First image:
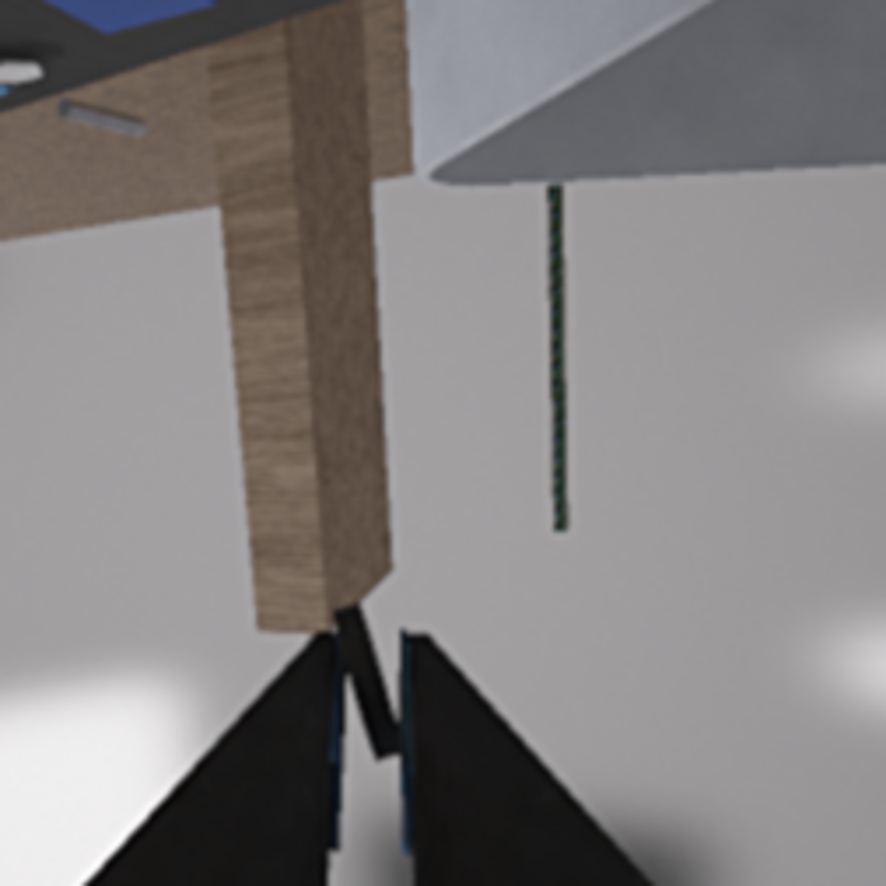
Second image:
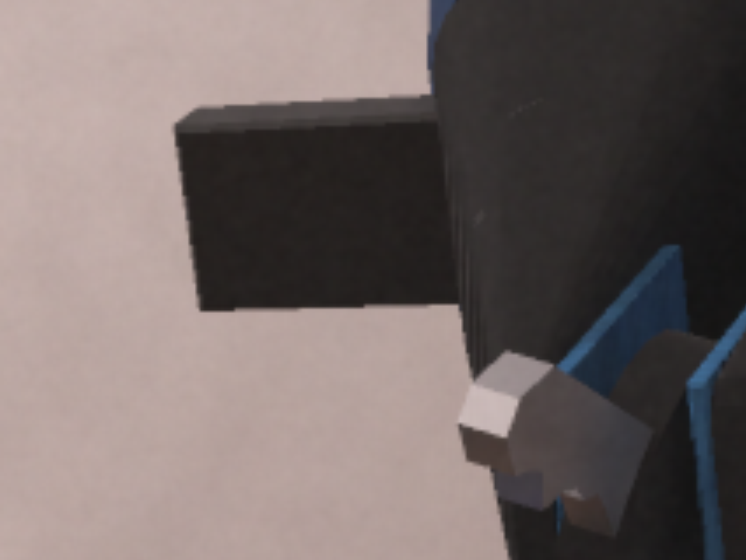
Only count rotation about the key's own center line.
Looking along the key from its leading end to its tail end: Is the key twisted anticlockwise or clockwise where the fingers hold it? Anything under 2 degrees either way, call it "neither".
clockwise
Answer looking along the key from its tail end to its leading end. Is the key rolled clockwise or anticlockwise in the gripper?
anticlockwise
